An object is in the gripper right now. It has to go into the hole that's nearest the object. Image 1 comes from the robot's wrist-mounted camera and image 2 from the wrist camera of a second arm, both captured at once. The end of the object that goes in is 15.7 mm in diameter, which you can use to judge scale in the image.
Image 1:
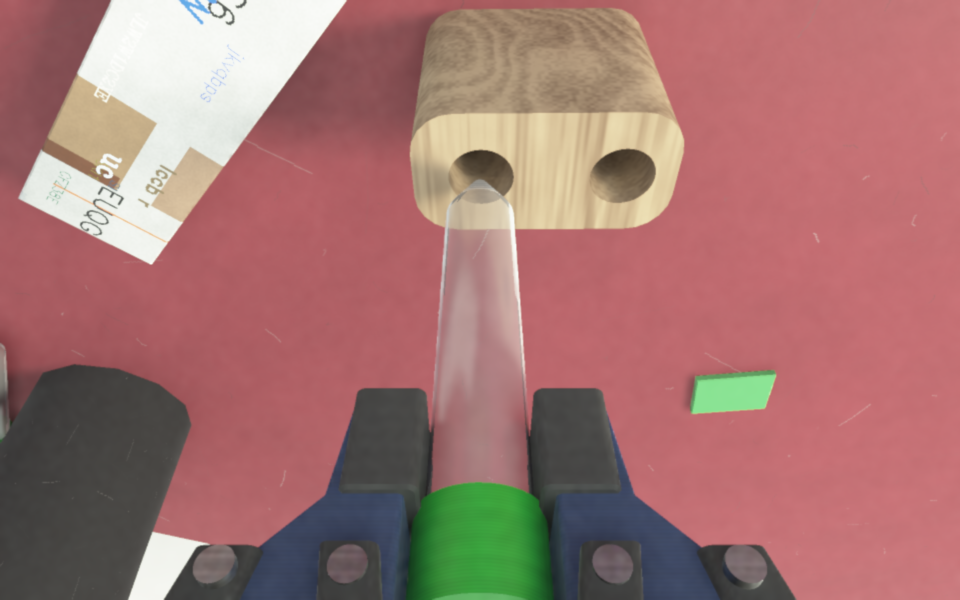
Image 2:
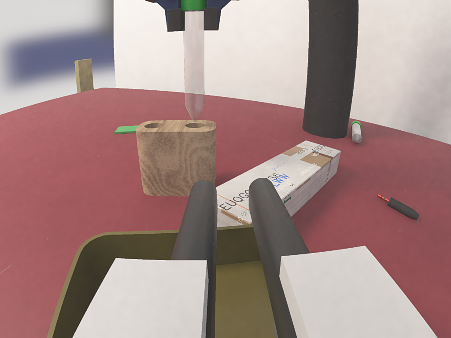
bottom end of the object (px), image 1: (479, 186)
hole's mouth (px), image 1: (481, 177)
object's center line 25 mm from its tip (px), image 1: (479, 246)
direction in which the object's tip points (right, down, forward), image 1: [0.00, -0.66, 0.75]
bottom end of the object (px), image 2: (195, 121)
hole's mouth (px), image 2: (195, 125)
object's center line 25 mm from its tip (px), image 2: (194, 92)
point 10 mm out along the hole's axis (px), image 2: (195, 113)
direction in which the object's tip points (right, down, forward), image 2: [-0.02, 0.85, 0.52]
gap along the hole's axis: 3.2 mm
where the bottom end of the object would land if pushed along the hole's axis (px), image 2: (195, 125)
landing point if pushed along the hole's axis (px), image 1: (480, 178)
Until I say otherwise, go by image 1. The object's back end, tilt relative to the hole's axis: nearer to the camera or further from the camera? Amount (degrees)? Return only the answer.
6 deg nearer
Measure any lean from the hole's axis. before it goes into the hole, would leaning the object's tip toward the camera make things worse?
no
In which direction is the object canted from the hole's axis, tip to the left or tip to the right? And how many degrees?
0 deg
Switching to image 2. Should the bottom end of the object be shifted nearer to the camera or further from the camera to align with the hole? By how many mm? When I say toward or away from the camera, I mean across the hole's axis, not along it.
0.3 mm nearer
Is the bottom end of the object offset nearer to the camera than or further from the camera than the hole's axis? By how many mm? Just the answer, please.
0.3 mm further
